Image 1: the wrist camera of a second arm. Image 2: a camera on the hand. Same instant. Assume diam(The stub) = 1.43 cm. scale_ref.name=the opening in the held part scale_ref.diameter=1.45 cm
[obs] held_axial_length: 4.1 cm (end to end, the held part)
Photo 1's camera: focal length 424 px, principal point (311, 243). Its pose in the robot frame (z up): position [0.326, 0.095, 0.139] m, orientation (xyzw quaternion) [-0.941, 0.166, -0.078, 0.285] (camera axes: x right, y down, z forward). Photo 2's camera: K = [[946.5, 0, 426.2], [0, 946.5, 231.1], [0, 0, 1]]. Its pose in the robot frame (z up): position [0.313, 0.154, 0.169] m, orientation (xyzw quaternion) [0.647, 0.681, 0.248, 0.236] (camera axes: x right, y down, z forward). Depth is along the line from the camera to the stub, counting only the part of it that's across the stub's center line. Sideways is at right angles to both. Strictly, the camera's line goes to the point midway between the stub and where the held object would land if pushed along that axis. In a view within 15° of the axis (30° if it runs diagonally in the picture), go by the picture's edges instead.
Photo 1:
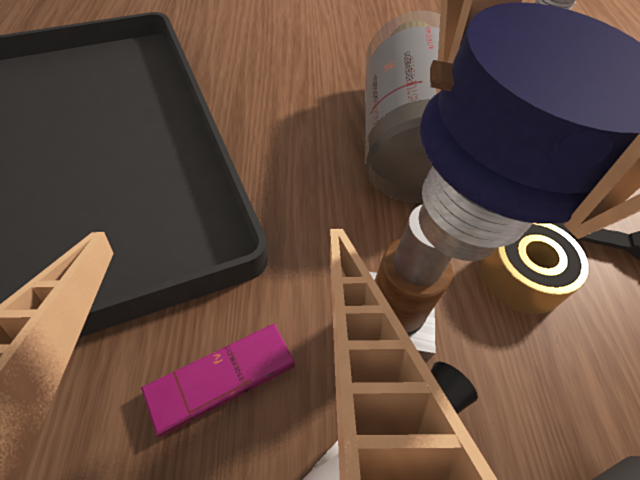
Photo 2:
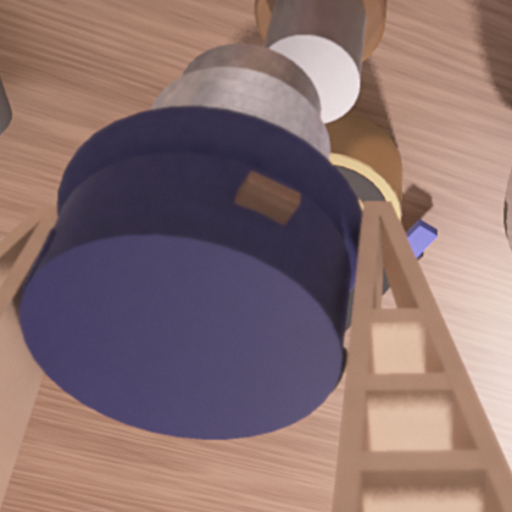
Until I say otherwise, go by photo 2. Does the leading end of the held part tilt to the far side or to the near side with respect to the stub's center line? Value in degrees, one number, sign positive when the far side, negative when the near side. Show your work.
If it were straight, the held part would be seen about 34° from end-on
It's seen about 38° from end-on
Its rear end leans 38 - 34 = 4° to the far side, so its leading end points to the near side
Answer: -4

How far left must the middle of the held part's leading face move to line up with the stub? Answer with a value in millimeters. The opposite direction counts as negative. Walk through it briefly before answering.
Leading end at (250, 103), stub at (308, 81)
Gap along the axis ≈ 8.5 mm
Pushed straight on, it lands at (259, 70)
Its miss has a component of 50.1 px left
Scale that way ≈ 7.35 px/mm
Offset = 50.1 / 7.35 = 6.8 mm
Answer: -6.8

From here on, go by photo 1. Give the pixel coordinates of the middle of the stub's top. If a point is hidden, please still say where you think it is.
(437, 225)

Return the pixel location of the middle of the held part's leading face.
(458, 226)

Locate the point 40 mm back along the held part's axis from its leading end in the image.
(568, 66)

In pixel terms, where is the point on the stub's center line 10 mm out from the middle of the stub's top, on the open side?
(450, 199)

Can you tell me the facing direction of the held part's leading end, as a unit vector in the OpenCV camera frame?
[-0.12, 0.56, 0.82]

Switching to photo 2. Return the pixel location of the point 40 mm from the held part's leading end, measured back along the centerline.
(185, 339)

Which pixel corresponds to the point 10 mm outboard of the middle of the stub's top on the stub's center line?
(300, 121)

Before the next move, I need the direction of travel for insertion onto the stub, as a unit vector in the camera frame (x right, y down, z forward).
[0.00, -0.64, 0.77]

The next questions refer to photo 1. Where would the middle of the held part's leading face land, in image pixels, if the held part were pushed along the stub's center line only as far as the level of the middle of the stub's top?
(446, 247)

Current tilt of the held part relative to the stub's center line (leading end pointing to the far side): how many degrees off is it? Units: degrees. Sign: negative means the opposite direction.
-2
